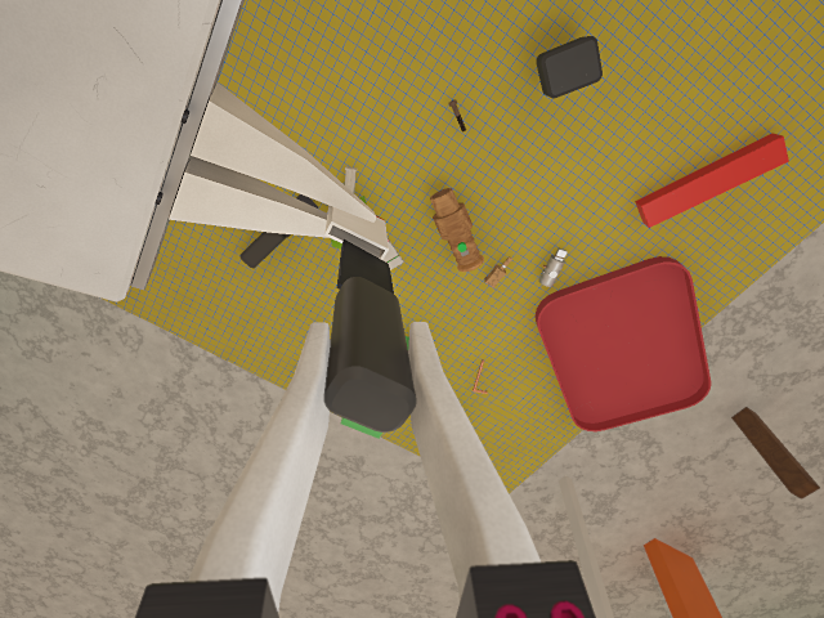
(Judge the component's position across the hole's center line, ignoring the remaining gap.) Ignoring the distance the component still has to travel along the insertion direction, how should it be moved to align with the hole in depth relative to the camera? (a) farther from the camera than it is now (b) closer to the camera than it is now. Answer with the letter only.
b
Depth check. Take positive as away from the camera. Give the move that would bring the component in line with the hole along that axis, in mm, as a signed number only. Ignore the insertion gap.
-4.4
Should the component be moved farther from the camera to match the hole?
No
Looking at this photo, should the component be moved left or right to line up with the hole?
It should be moved left.
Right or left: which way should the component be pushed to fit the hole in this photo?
It should be pushed to the left.
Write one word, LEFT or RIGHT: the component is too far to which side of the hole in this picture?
RIGHT
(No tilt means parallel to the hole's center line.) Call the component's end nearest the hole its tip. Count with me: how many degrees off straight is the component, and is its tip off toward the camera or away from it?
7 degrees, away from the camera.
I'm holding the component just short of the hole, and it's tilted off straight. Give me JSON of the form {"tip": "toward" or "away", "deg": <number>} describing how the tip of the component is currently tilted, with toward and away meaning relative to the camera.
{"tip": "away", "deg": 7}
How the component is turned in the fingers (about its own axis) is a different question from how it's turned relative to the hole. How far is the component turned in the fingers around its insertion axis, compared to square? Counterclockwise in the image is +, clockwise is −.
-30°
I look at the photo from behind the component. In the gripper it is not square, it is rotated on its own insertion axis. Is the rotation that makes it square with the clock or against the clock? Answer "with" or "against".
against
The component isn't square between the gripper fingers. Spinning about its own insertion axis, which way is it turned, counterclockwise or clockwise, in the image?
clockwise
